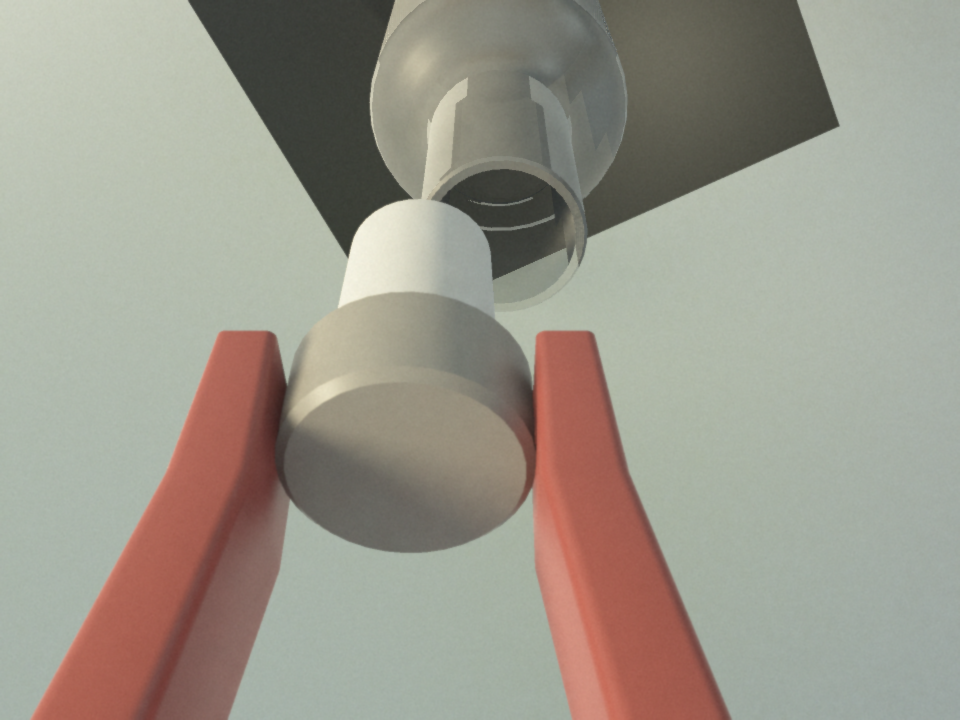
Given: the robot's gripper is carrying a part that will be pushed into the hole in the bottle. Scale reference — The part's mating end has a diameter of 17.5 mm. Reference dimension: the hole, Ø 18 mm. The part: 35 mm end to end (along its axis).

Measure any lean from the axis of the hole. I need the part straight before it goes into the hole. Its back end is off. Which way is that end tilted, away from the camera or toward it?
Away from the camera.

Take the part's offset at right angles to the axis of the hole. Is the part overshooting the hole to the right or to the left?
left
